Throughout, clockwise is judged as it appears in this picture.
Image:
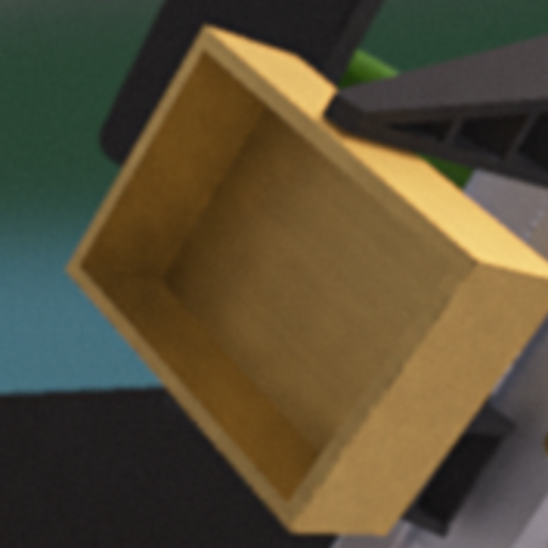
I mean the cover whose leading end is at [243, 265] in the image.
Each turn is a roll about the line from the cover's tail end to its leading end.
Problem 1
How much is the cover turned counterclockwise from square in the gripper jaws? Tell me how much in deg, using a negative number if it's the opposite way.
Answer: -4

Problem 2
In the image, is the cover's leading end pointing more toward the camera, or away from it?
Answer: Toward
